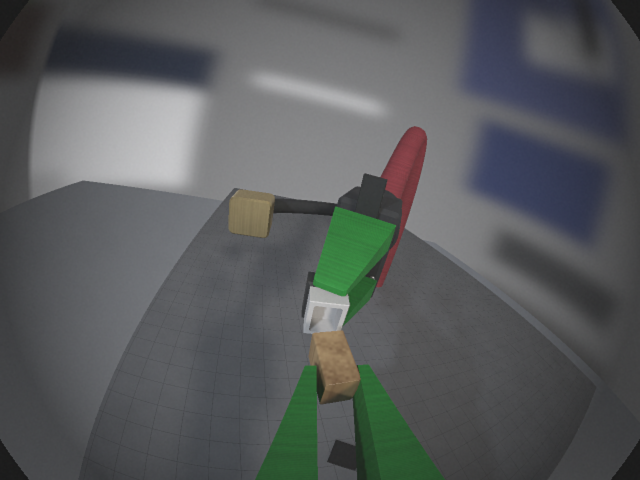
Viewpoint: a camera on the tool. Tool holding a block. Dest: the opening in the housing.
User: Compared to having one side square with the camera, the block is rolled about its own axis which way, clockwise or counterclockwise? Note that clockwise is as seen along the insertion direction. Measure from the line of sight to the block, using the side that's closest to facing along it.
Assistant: Clockwise
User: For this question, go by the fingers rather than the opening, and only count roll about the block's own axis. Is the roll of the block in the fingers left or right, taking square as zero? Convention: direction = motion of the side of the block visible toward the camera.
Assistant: Right
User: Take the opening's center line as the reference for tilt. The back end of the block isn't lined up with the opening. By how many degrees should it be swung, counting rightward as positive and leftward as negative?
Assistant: -11°
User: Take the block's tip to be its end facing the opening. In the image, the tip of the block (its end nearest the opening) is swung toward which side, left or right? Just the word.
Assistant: left
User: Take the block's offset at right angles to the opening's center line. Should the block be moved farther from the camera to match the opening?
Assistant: Yes
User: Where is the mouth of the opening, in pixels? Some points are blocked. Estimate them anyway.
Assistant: [325, 320]
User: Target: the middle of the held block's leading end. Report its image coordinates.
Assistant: [325, 344]
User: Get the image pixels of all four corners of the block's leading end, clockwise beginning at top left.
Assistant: [312, 332], [343, 329], [336, 354], [308, 357]
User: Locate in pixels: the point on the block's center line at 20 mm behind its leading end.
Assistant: [336, 383]
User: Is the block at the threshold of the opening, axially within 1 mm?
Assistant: No
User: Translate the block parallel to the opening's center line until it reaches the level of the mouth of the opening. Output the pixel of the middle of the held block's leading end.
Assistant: [324, 315]
